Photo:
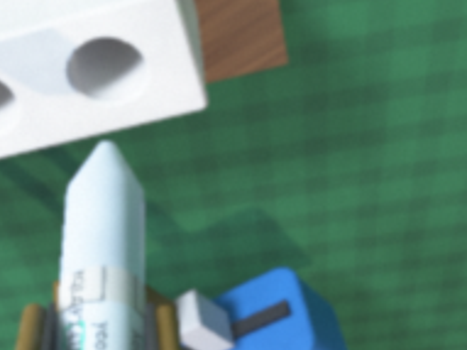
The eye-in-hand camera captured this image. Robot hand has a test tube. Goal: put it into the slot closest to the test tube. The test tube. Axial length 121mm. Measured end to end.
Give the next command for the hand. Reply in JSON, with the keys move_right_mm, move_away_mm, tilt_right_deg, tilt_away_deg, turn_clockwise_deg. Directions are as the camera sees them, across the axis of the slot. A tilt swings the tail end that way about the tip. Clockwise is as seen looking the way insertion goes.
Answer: {"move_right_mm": -0.4, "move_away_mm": -15.4, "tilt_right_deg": 0, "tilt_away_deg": -1, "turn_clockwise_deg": 0}
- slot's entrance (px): [107, 72]
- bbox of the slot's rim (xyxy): [67, 38, 147, 103]
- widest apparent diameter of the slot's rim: 80 px
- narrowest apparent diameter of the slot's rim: 65 px
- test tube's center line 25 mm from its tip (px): [105, 201]
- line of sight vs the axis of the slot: 37 degrees
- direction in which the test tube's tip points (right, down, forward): [-0.02, -0.79, 0.61]
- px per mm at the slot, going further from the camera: 2.3
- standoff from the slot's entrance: 0.0225 m
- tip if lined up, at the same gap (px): [106, 114]
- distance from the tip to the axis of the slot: 0.0154 m
